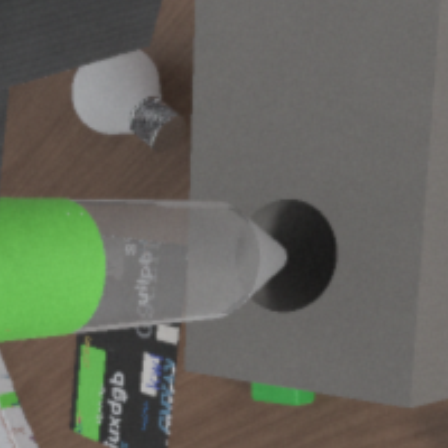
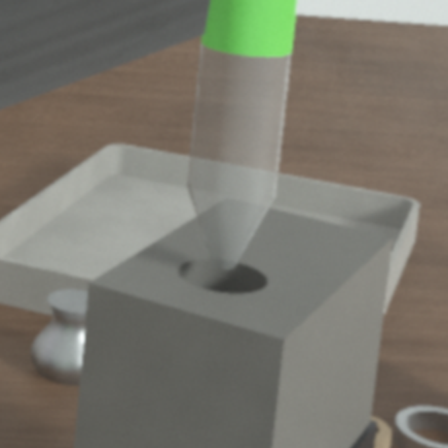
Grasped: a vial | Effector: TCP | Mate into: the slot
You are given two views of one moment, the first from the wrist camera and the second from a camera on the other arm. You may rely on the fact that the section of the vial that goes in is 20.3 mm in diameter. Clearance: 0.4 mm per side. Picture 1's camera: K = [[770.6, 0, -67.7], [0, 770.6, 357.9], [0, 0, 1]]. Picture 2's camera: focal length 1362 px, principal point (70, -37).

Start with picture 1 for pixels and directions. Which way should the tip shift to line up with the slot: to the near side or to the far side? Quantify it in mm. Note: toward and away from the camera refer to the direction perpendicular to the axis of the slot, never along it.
0 mm
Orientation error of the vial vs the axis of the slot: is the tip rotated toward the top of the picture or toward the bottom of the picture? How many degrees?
0°
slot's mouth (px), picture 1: (283, 256)
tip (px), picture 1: (273, 257)
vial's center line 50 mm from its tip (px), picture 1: (69, 266)
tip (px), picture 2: (223, 265)
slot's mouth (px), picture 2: (222, 275)
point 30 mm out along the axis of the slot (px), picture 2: (235, 152)
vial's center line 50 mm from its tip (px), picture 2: (245, 56)
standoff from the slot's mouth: 3 mm
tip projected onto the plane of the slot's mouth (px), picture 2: (222, 275)
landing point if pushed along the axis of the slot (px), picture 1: (282, 256)
